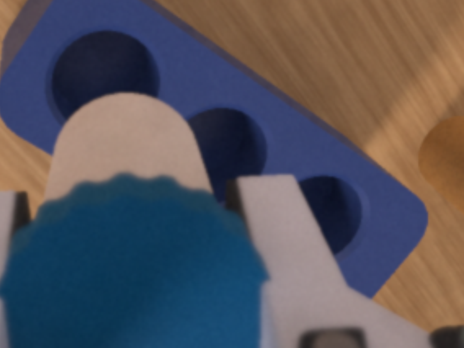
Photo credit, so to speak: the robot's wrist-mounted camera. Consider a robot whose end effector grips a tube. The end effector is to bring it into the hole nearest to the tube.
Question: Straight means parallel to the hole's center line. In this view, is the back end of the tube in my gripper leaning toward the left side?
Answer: Yes
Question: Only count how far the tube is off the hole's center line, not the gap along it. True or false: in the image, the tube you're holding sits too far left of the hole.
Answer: True
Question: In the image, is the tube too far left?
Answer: Yes
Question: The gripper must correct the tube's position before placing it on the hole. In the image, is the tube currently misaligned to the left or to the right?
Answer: To the left
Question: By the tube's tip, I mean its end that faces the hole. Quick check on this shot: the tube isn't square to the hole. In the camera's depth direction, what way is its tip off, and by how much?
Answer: Away from the camera, 3°
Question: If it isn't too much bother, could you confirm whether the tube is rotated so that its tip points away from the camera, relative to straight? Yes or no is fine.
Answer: Yes
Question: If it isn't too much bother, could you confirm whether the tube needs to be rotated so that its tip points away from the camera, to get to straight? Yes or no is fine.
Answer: No
